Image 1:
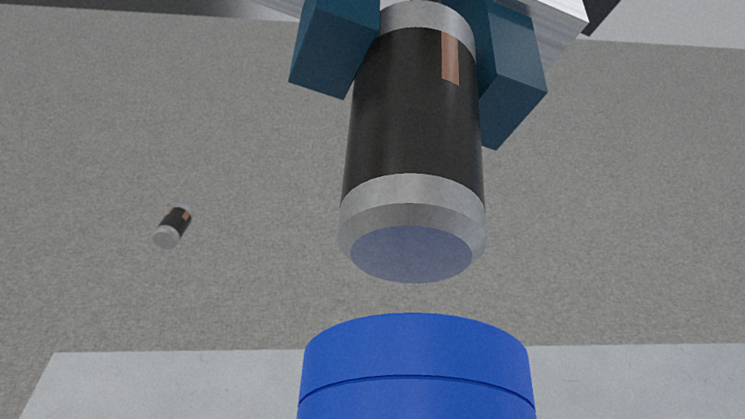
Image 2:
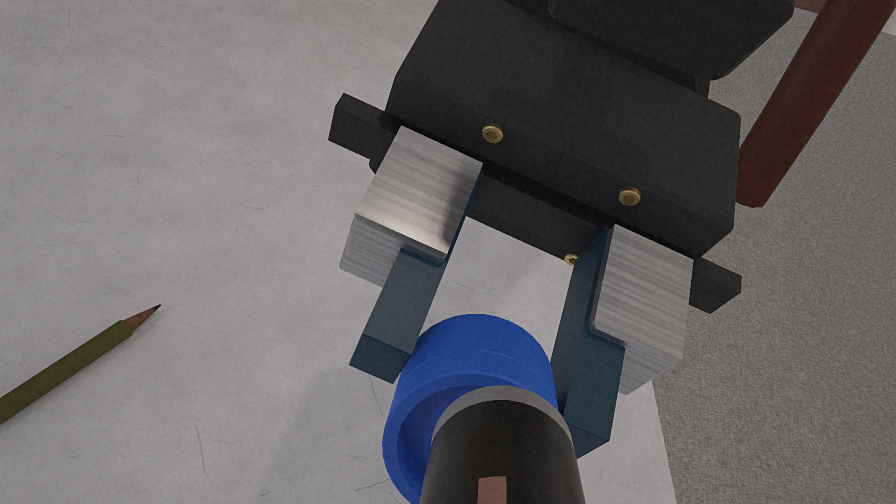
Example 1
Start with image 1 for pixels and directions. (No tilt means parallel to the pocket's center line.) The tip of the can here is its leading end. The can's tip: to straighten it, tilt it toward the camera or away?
Toward, by 3.2°.

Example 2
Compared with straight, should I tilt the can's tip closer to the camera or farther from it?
Closer to the camera.

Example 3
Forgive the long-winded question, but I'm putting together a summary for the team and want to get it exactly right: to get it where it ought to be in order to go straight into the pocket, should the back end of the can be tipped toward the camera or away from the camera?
Away

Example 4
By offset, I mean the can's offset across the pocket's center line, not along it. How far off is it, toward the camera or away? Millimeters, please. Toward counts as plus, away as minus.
+10 mm

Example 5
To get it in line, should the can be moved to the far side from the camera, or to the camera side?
To the far side from the camera, 10 mm.
